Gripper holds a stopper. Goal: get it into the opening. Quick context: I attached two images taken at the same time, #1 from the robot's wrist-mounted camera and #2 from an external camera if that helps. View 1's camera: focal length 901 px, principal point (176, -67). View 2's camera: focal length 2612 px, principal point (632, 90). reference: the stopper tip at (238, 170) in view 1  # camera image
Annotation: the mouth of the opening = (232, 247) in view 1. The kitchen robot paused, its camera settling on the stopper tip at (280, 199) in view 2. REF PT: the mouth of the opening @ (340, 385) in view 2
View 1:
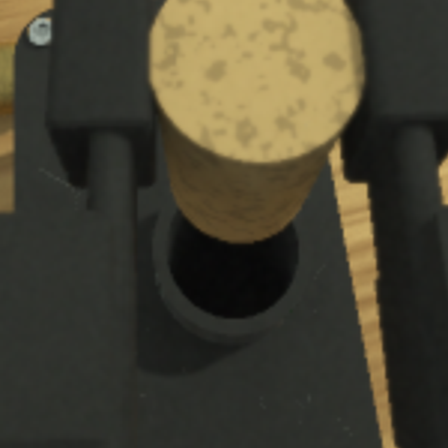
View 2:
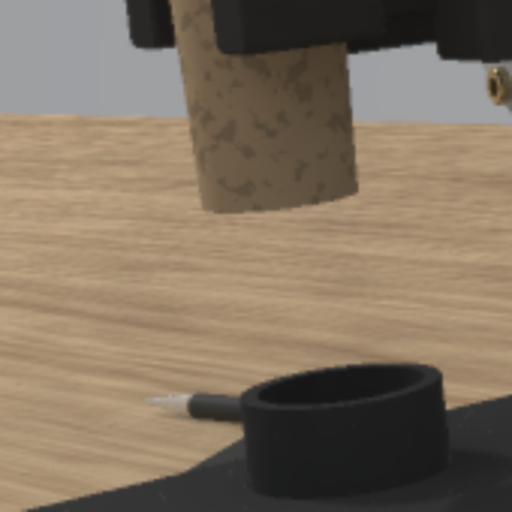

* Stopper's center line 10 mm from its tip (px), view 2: (270, 115)
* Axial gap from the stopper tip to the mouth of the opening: 23.1 mm
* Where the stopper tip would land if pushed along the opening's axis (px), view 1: (232, 214)
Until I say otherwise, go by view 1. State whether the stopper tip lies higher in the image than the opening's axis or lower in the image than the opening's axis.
Higher
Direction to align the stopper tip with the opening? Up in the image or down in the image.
Down
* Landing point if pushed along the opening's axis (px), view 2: (302, 392)
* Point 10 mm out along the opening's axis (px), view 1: (235, 231)
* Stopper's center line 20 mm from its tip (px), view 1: (246, 117)
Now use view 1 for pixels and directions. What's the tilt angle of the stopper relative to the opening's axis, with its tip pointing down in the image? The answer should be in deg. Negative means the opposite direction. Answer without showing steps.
0
